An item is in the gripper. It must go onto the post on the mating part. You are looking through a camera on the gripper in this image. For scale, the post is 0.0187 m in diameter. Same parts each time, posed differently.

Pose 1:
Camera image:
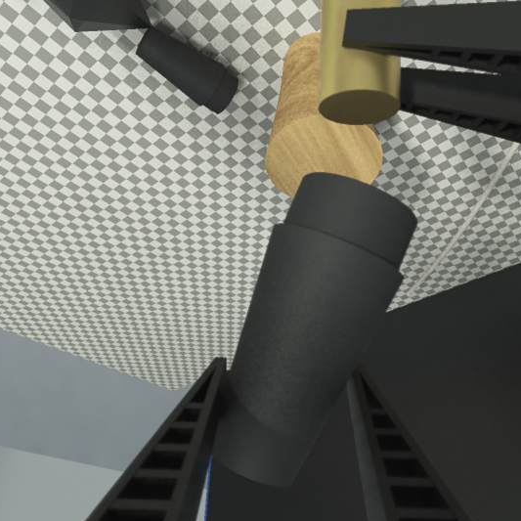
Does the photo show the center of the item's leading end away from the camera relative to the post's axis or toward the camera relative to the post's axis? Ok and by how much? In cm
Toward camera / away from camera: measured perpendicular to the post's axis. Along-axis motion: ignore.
Toward, 0.31 cm
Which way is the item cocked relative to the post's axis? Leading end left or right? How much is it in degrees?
Right, 21 degrees
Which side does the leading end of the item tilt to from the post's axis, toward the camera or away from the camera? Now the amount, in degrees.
Away, 3 degrees
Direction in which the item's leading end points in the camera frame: [0.39, -0.92, 0.10]

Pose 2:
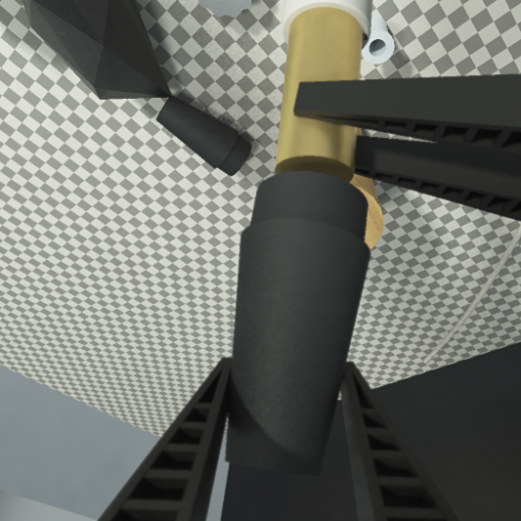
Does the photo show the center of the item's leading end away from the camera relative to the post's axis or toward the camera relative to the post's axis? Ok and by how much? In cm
Away, 0.31 cm
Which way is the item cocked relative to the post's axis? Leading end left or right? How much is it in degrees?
Right, 3 degrees
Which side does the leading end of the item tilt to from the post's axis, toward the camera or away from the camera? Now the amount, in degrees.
Away, 7 degrees
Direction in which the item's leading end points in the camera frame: [0.14, -0.93, 0.34]

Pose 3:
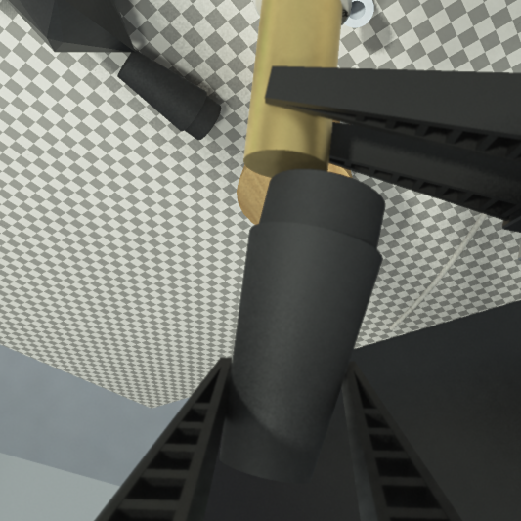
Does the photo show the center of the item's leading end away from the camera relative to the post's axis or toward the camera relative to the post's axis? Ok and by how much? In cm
Away, 0.52 cm
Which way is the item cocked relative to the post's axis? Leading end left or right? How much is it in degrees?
Right, 7 degrees
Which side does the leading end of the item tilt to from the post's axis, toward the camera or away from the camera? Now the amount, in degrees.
Away, 4 degrees
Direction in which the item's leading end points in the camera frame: [0.22, -0.95, 0.21]

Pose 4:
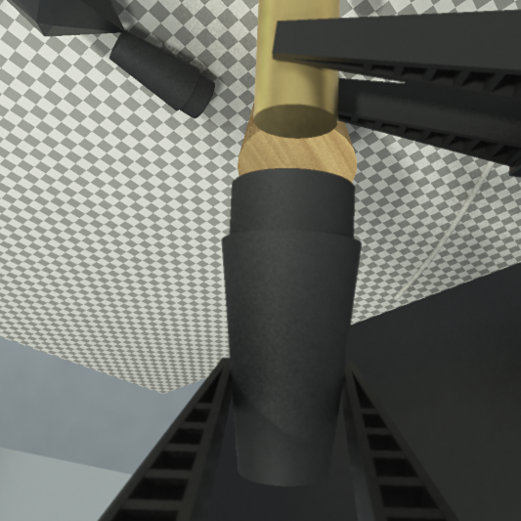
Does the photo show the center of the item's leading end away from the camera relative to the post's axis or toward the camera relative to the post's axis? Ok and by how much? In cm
0.00 cm
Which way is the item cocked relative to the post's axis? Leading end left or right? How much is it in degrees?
0 degrees
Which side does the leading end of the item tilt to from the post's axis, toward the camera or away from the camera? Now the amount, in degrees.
0 degrees
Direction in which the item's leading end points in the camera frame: [0.03, -0.99, 0.10]

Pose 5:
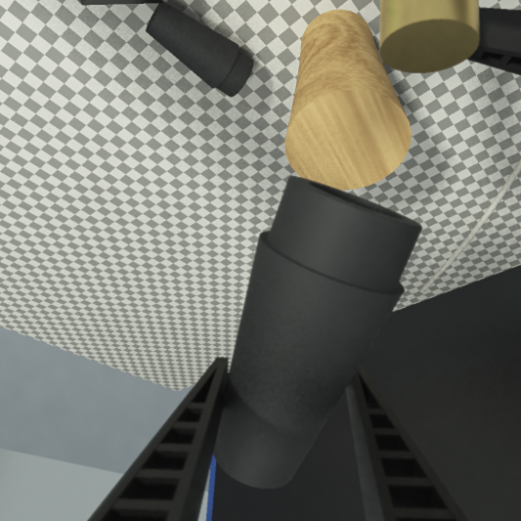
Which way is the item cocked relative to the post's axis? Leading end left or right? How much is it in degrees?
Right, 22 degrees
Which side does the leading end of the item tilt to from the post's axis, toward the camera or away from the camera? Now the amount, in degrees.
Toward, 17 degrees
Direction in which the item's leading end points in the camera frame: [0.34, -0.91, -0.25]

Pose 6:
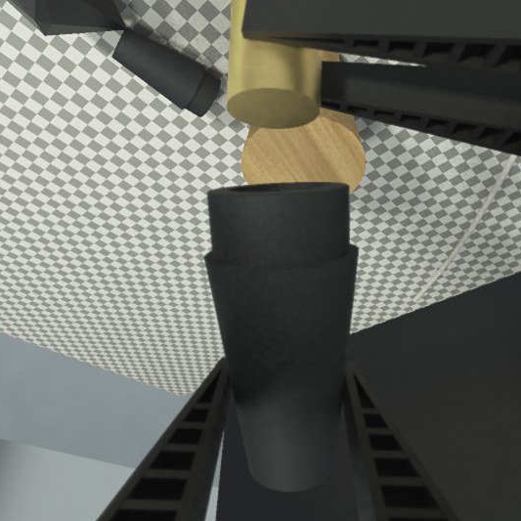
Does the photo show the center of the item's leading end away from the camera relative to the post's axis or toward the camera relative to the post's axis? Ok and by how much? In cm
Toward, 0.27 cm
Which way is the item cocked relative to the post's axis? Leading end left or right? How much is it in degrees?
Left, 5 degrees
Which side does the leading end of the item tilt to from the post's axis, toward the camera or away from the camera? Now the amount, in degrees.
Toward, 20 degrees
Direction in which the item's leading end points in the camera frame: [-0.04, -0.97, -0.25]

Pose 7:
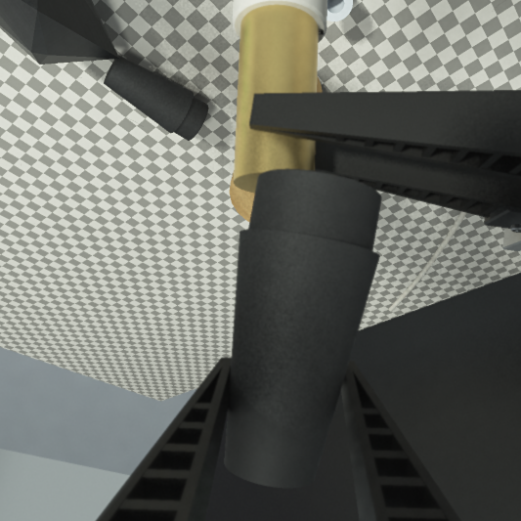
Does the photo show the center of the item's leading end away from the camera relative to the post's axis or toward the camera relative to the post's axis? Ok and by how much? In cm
Toward, 0.75 cm
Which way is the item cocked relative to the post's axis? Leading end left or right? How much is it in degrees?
Right, 8 degrees
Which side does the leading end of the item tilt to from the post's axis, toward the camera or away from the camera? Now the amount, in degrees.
Toward, 2 degrees
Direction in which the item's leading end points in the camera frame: [0.18, -0.98, 0.06]

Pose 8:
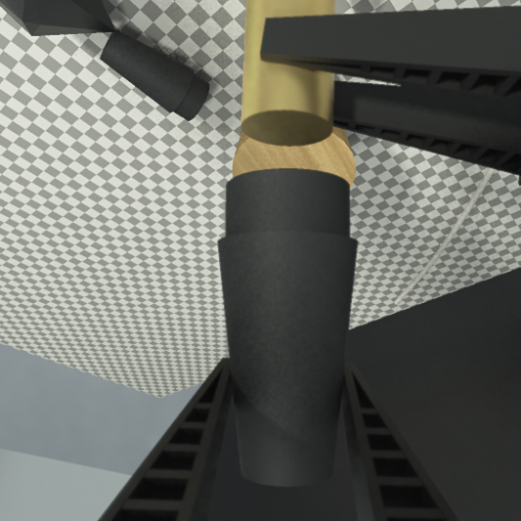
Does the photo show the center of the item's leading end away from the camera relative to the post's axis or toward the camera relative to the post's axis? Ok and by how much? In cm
Away, 0.85 cm
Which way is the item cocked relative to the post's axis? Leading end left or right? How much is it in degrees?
Left, 2 degrees
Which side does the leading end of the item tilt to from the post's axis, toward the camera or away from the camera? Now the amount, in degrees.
Toward, 1 degree
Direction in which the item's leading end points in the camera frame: [0.00, -1.00, 0.09]
